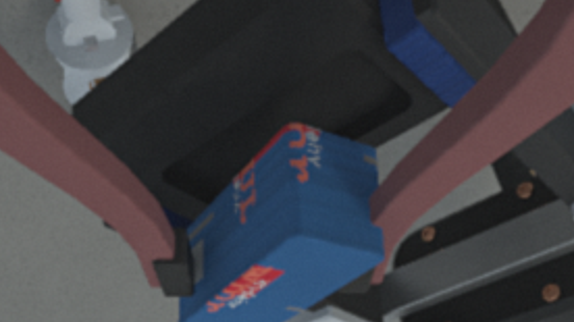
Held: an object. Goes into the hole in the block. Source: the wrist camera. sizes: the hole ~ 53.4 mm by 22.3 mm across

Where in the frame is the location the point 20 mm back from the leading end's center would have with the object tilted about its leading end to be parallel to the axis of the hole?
(275, 285)
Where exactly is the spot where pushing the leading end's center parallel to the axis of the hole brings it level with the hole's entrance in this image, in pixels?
(264, 152)
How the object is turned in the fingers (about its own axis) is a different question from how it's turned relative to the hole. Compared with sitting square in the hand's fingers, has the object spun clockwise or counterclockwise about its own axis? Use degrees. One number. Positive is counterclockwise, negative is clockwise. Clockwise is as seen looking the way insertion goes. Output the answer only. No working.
-29
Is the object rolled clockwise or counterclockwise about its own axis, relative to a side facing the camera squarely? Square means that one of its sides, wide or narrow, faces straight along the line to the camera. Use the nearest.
clockwise
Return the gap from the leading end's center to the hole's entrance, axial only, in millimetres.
11.5 mm
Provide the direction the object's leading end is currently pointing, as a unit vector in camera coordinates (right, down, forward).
[-0.03, -0.95, 0.32]
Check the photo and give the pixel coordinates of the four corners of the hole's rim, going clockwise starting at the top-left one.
(153, 176), (353, 43), (419, 103), (226, 214)
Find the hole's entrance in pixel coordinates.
(280, 141)
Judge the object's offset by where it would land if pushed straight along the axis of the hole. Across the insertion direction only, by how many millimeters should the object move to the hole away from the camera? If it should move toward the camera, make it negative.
-3.0 mm
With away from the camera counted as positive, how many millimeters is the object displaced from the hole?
3.0 mm
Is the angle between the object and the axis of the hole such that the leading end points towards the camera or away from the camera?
towards
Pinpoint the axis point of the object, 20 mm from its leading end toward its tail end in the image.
(270, 288)
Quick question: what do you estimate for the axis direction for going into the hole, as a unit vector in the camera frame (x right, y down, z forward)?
[-0.08, -0.92, 0.39]
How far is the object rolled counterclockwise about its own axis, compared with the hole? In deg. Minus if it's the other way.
20
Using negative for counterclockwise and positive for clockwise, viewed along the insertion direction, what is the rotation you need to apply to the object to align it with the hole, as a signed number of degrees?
+20°
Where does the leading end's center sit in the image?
(268, 198)
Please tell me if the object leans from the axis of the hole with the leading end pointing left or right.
right
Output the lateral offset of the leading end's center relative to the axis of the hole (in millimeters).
4.6 mm
